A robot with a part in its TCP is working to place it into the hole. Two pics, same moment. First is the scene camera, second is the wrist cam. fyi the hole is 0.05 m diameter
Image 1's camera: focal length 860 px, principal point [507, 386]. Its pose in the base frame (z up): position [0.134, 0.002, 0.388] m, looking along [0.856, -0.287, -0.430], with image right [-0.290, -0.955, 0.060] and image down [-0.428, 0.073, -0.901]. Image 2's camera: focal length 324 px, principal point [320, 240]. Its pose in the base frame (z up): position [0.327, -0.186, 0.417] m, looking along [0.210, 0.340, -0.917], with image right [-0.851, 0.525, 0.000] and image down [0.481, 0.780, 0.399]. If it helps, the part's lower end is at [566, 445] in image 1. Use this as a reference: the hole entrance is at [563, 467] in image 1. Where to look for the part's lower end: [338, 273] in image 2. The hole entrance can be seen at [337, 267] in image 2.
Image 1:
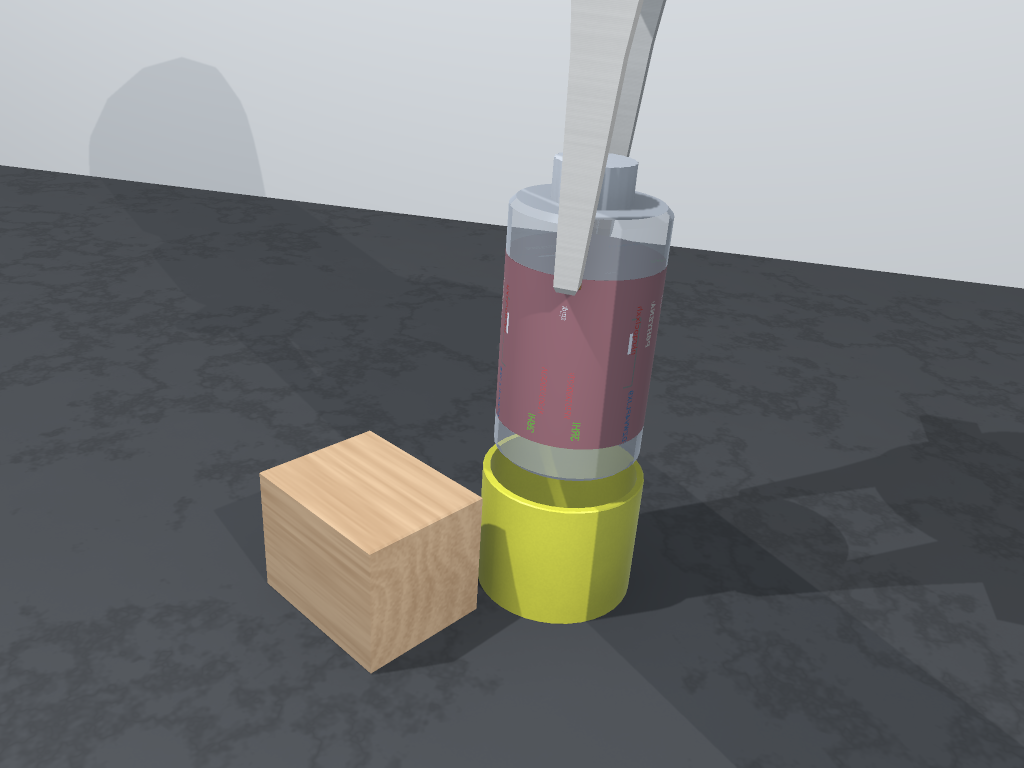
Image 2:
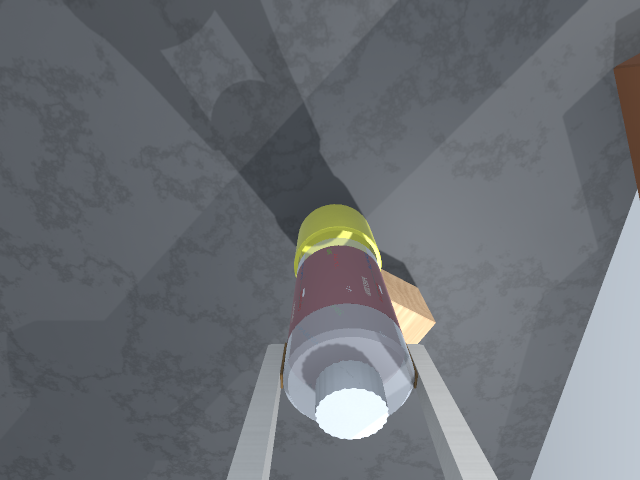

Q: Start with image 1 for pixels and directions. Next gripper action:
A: It's lined up and straight, so guide it straight in.
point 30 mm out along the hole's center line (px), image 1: [571, 387]
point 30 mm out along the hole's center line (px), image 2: [340, 293]
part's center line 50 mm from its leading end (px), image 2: [343, 327]
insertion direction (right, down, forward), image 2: [0.00, -0.40, 0.92]
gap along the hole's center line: 8.3 mm
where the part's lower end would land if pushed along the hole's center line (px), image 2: [337, 267]
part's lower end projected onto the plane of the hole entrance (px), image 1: [564, 466]
